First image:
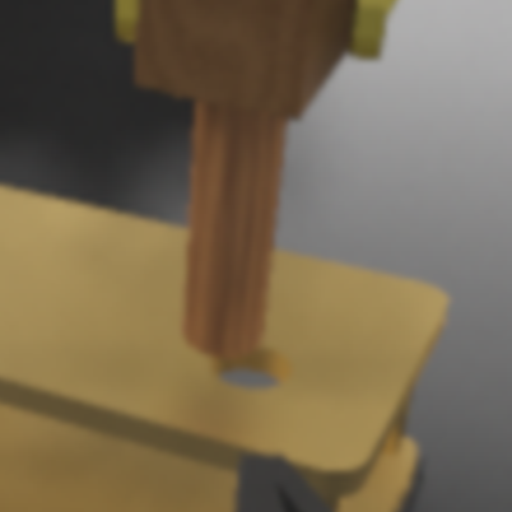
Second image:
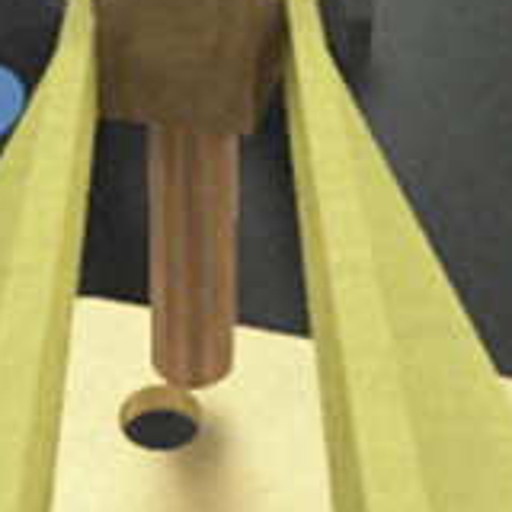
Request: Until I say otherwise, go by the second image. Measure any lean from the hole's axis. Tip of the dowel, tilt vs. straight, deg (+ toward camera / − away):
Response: 7°
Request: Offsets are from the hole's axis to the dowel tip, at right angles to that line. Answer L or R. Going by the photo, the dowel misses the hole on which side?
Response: R
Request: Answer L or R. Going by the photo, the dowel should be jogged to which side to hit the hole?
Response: L
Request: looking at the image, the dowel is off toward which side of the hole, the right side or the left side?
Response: the right side
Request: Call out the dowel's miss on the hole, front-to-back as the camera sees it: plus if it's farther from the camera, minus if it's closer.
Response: +3.0 mm
